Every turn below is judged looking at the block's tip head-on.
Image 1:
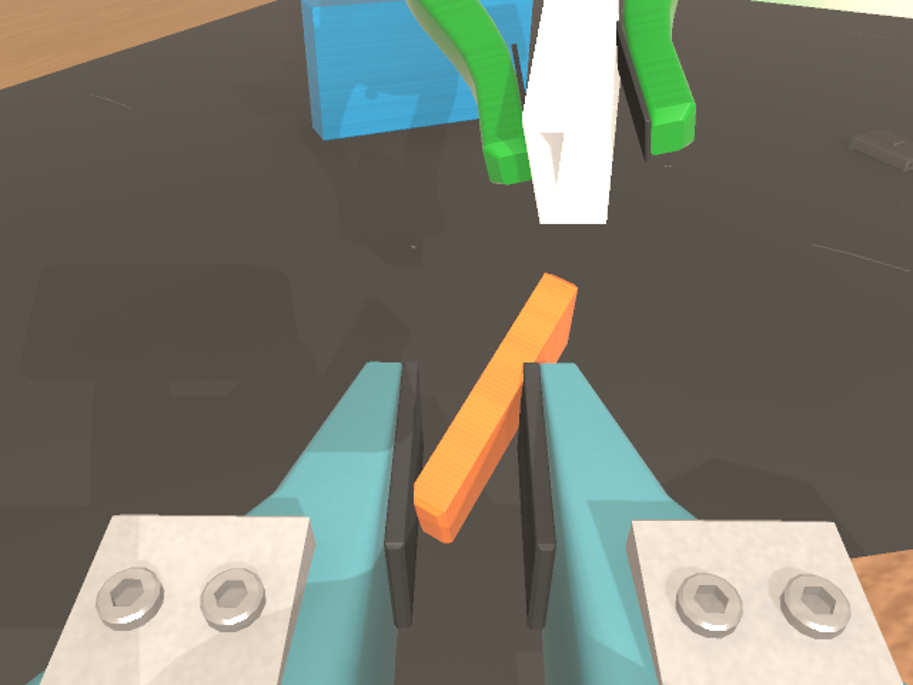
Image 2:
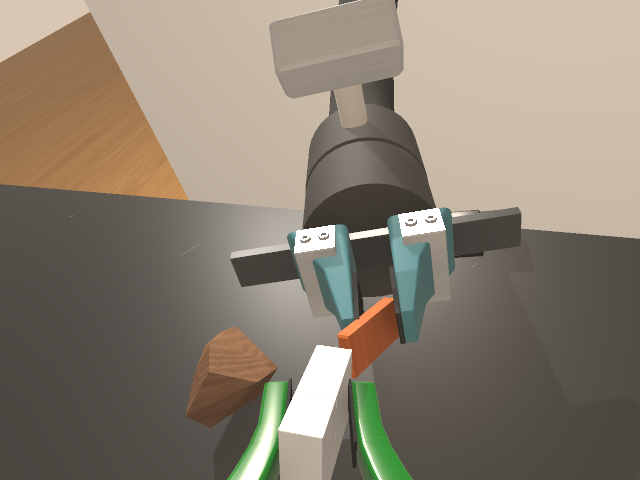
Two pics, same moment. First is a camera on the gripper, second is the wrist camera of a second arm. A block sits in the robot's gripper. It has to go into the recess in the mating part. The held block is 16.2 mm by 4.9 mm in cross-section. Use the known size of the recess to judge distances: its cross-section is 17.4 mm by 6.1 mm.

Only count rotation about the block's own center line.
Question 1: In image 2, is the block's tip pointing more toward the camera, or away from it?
toward
